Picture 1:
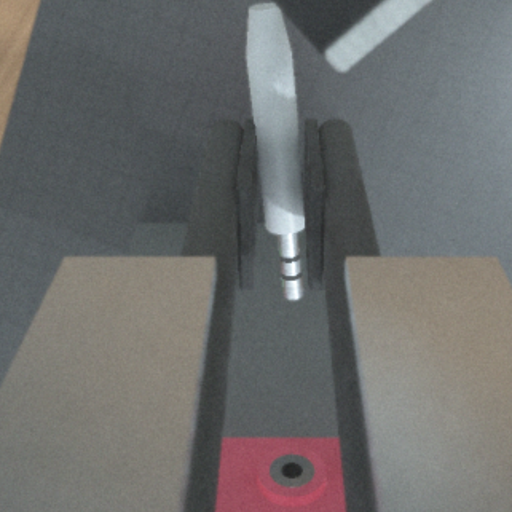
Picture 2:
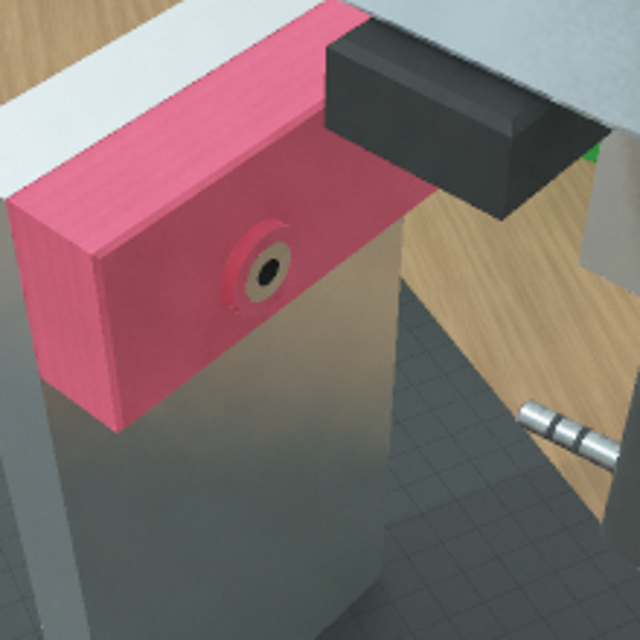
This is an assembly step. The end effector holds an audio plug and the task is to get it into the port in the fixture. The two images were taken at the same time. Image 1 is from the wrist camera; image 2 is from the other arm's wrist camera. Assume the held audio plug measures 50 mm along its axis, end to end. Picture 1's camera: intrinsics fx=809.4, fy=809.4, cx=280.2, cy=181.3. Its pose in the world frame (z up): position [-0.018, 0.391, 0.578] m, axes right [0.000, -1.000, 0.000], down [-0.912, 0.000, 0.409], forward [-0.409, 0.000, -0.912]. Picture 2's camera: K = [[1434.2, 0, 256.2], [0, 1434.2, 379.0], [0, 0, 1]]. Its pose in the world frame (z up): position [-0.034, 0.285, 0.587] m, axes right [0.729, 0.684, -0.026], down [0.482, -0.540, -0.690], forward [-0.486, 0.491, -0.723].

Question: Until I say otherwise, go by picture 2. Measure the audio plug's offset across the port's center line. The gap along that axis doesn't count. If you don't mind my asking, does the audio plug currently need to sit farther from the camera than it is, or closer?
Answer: farther
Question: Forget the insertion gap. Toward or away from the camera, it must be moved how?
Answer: Away from the camera
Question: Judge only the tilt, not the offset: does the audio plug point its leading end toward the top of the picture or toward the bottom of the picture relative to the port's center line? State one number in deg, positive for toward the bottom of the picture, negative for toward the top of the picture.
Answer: 4
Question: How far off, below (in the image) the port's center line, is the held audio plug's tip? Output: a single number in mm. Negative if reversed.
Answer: -1.6
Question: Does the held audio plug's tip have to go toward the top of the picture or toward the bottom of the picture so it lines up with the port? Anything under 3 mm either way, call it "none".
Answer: none
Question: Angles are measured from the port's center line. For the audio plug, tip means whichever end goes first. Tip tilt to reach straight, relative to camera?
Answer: 3° away from the camera.
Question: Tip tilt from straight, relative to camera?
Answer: 3° toward the camera.
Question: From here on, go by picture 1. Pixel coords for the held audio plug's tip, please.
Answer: [293, 296]
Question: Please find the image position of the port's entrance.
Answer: [291, 470]
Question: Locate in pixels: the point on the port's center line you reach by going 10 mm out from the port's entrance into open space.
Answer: [292, 430]
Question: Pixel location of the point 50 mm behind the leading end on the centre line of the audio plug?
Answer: [264, 8]
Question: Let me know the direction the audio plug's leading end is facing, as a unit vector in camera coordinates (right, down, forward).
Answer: [0.09, 0.91, 0.41]
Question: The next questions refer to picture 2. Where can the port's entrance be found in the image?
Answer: [268, 272]
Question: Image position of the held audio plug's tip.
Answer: [521, 410]
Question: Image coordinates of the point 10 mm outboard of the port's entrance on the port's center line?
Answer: [323, 306]
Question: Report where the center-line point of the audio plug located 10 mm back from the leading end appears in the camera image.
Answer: [595, 448]
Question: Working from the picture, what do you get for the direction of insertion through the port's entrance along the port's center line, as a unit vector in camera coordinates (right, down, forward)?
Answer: [-0.73, -0.48, 0.49]
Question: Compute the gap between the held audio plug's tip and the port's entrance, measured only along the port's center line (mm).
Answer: 41.7 mm
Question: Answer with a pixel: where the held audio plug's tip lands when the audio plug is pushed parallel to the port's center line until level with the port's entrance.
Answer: [267, 258]
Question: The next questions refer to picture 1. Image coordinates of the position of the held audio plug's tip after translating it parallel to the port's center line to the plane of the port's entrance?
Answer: [292, 480]
